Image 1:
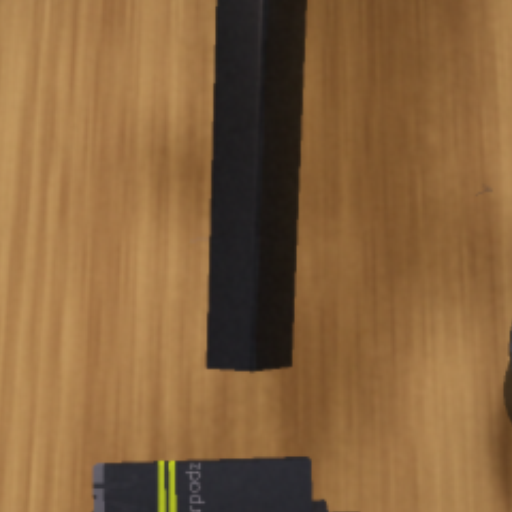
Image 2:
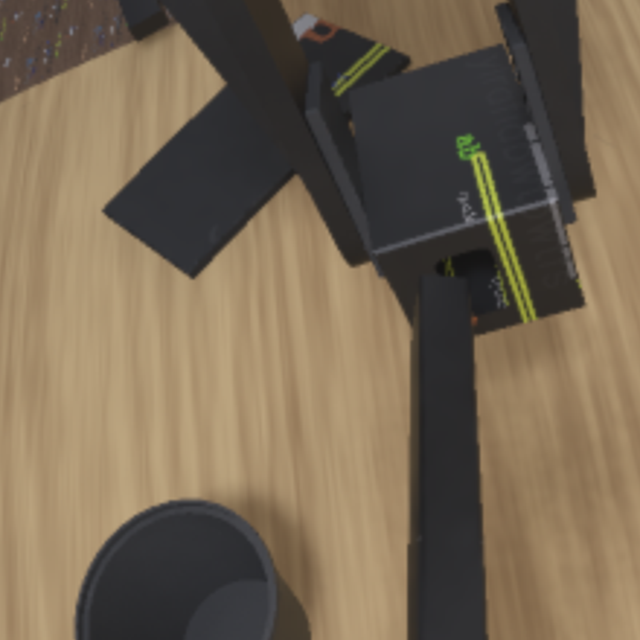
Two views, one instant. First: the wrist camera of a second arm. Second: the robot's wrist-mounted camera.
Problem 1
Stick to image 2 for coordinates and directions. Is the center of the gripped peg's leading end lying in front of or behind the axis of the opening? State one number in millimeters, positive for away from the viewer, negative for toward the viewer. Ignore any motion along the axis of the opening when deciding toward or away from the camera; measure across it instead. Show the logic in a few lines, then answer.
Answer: Image 2: tip at (439, 313), opening at (473, 284)
Image 1: tip at (250, 367), opening at (224, 462)
Let g be the gap along the axis, d the offset away from image 2's camera, and s the offset to the right in image 2
s ≈ -6.1 mm
In image 2 it looks 3.2 mm out along the axis: 0.75 g + 0.66 d + 0.02 s = 3.2
In image 1 it looks 13.4 mm out along the axis: 1.0 g - 0.03 d - 0.01 s = 13.4
Solving: g = 13.0 mm, d = -9.8 mm
Final answer: -9.8

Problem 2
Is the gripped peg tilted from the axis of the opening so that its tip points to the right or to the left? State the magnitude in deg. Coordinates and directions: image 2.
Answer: 6 degrees right

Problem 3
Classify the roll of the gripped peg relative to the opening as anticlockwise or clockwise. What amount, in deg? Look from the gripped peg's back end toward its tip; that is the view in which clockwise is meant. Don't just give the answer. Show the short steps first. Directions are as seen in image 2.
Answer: Across its tip, its midline runs from (414, 311) to (464, 315)
Matched to the opening, that would run from (415, 319) to (463, 307)
So it's rolled about 24° clockwise
Final answer: 24 degrees clockwise

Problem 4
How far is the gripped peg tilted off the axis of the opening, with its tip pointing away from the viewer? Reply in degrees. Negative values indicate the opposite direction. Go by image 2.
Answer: 12

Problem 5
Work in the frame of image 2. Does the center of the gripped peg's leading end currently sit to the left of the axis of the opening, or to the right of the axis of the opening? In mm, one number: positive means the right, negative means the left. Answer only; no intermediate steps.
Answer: -6.1

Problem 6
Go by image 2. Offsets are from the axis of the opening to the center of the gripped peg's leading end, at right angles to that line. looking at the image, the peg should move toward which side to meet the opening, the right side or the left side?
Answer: the right side
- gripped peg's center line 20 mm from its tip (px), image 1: (255, 224)
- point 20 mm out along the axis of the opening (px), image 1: (221, 333)
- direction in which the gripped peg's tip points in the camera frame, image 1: [-0.04, 0.99, 0.13]
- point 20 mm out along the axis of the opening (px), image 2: (494, 379)
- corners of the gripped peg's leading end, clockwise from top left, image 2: (419, 273), (471, 278), (458, 350), (410, 346)
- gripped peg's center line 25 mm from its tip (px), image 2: (441, 431)
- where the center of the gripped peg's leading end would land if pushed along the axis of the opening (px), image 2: (427, 252)
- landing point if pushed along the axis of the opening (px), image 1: (253, 458)

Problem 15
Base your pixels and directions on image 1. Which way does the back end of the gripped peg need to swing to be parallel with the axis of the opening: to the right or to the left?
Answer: left

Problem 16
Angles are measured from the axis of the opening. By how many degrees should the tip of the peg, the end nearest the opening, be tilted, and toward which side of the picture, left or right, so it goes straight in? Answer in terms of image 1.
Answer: 3° to the right
